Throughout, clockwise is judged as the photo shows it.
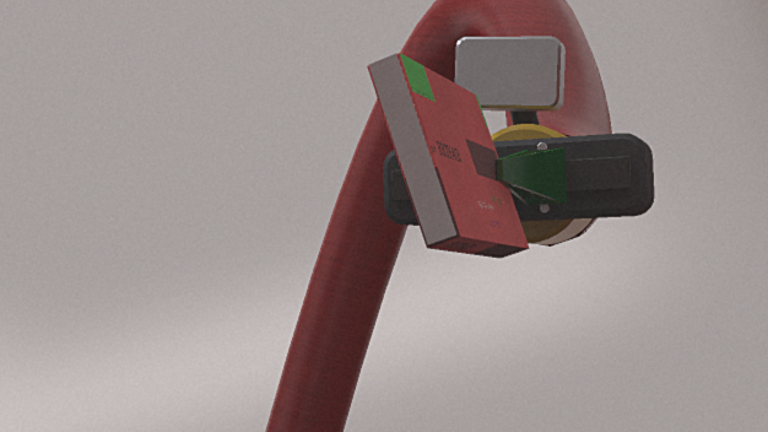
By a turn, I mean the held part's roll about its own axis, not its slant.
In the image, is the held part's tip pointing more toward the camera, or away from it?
Toward
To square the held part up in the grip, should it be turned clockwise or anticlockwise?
Clockwise
